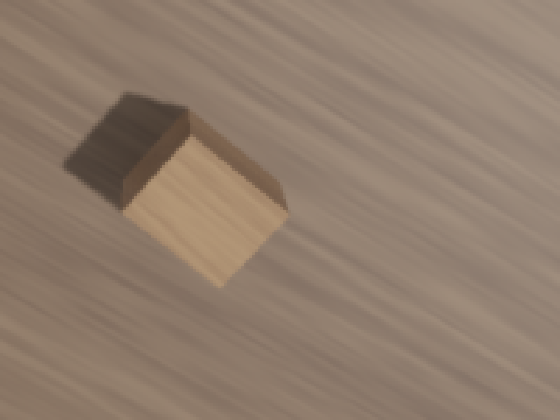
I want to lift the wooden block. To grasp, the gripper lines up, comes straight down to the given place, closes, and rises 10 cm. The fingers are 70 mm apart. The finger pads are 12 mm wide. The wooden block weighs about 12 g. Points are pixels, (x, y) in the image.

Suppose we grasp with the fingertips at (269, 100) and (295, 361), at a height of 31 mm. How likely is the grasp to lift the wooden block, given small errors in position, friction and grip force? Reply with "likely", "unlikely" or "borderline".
unlikely
